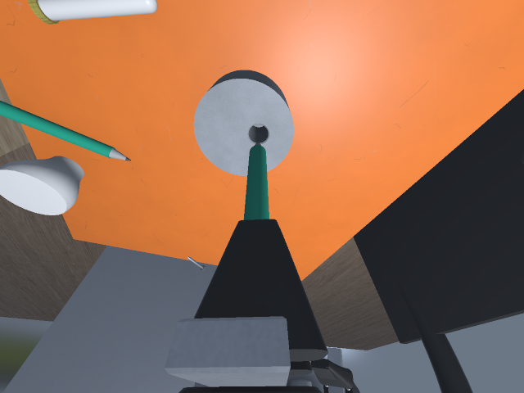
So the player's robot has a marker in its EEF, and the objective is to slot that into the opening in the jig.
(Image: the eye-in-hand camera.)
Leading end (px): (257, 141)
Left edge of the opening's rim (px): (248, 134)
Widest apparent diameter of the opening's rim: 20 px
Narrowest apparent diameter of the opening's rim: 19 px
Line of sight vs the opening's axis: 23 degrees
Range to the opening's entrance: 19.1 cm
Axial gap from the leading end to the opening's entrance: 5.8 mm
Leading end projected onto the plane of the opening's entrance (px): (258, 139)
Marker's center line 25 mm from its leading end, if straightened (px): (257, 155)
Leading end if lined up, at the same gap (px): (258, 137)
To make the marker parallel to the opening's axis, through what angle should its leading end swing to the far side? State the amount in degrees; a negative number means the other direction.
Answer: 0
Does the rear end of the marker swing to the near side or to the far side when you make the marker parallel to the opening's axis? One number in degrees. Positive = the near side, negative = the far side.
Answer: 0
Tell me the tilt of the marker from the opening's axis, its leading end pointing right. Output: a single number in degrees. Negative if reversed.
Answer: 0
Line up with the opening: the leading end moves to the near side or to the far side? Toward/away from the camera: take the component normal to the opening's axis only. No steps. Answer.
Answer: Near side
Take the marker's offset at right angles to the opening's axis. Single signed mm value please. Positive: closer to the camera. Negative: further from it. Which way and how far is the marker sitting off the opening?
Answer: -4.9
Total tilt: 0 degrees
